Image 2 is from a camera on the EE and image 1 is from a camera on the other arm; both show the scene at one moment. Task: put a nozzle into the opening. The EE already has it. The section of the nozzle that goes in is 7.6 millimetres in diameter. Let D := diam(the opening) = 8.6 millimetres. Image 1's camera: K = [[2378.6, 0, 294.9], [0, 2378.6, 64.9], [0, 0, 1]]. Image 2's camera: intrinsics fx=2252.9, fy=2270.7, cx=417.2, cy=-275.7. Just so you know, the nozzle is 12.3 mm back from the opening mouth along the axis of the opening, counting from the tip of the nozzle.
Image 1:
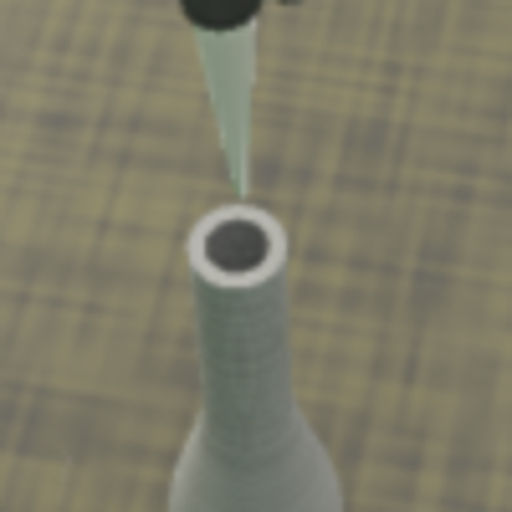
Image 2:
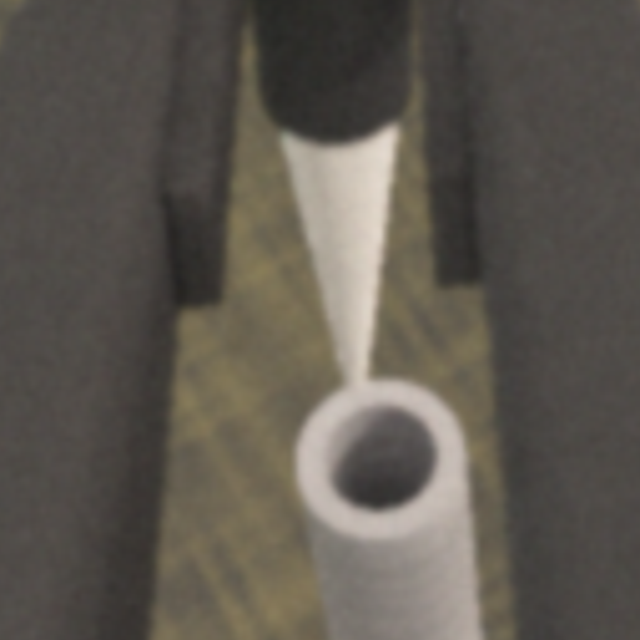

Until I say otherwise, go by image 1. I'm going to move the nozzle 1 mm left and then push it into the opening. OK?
No. Swing the nozzle's top 2° towards the camera, pivoting on its tip. Then make that move, and slide it straight in.
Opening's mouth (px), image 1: (237, 246)
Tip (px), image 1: (241, 192)
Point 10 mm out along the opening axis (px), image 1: (233, 200)
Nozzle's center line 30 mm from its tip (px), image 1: (224, 31)
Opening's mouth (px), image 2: (380, 457)
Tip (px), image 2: (354, 378)
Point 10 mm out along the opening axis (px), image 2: (371, 388)
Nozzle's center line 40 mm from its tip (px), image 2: (332, 29)
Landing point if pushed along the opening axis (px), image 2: (367, 463)
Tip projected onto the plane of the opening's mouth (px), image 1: (245, 248)

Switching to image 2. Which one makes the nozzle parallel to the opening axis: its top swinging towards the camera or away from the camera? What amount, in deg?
Away, 1°
